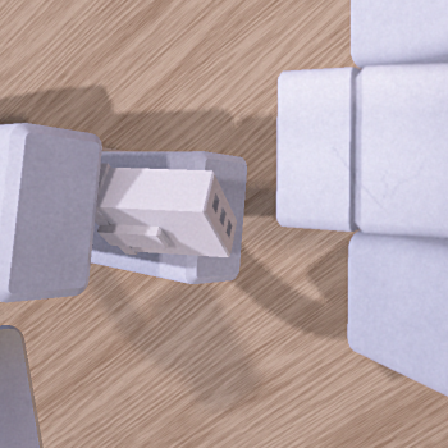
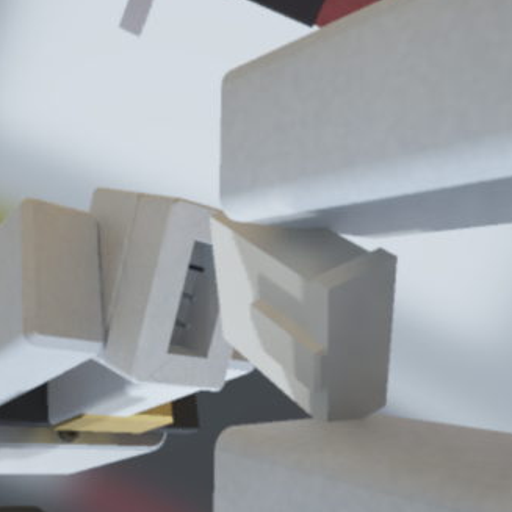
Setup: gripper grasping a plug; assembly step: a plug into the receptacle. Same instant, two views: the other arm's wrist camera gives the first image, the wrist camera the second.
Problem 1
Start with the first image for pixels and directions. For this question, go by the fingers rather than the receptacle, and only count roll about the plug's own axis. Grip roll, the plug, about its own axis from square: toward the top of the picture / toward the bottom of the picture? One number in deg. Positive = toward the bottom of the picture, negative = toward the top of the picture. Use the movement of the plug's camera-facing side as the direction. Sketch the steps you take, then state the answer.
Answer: Across its leading end, its midline runs from [218, 236] to [226, 197]
Square in the fingers, that would run from [221, 238] to [224, 194]
So it's rolled about 27° toward the top of the picture
Answer: -27

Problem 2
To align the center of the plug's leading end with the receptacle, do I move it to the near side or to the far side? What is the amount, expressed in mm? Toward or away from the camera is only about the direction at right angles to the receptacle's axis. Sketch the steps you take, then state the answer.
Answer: The first image: leading end at [222, 216], receptacle at [321, 149]
The second image: leading end at [241, 268], receptacle at [201, 300]
Let g be the gap along the axis, d the offset away from the first image's camera, and s the offset downward in the first image
s ≈ 9.9 mm
In the first image it looks 14.9 mm out along the axis: 0.93 g - 0.38 d + 0.03 s = 14.9
In the second image it looks -4.7 mm across the axis (down is positive): -0.98 d + 0.18 s = -4.7
Solving: g = 18.4 mm, d = 6.6 mm
Answer: Near side, 6.6 mm

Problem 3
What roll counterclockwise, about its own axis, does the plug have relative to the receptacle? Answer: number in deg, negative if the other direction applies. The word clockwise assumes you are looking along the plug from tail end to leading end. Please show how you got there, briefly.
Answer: Across its leading end, its midline runs from [218, 236] to [226, 197]
Matched to the receptacle, that would run from [222, 238] to [223, 194]
So it's rolled about 34° counterclockwise
Answer: 34

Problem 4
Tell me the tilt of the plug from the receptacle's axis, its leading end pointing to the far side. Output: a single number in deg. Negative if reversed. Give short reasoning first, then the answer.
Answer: Leading end at [222, 216]
10 mm back along its center line: [161, 213]
If it were straight, that would be at [169, 212]
The difference has a component of 10.4 px to the near side
At about 4.02 px/mm, that's 10.4 / 4.02 = 2.6 mm
Its tail end leans asin(2.6 / 10) = 15° that way, so its leading end points to the far side
Answer: 15
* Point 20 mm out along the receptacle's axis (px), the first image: [192, 148]
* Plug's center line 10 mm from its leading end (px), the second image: [299, 310]
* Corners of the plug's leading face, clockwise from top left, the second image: [207, 214], [262, 192], [270, 313], [222, 336]
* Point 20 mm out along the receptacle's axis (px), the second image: [303, 335]
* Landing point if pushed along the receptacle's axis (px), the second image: [150, 245]
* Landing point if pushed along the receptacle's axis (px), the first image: [336, 224]
